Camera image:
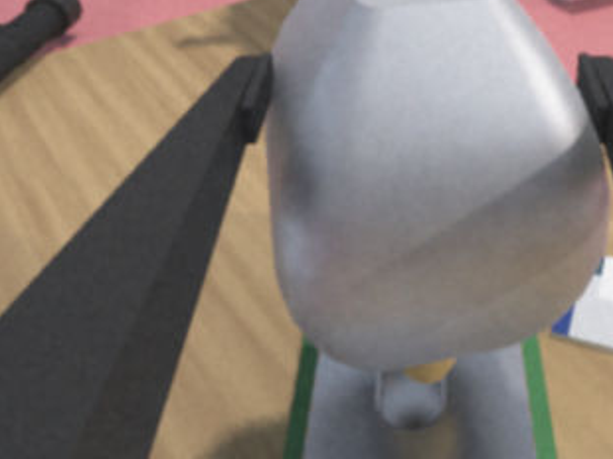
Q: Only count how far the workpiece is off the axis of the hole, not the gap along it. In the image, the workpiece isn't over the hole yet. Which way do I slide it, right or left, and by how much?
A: Left, 1.8 mm
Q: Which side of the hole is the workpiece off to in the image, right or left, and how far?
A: Right, 1.8 mm
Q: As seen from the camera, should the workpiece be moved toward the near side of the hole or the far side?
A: near
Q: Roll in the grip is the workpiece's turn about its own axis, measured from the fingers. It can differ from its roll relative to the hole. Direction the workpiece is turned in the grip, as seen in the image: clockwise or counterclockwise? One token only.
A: counterclockwise
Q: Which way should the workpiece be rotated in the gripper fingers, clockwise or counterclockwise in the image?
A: Clockwise
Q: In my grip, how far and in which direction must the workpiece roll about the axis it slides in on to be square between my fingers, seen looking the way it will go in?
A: 12.5° clockwise
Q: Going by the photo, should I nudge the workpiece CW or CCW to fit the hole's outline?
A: Nudge it 12.5° CW.
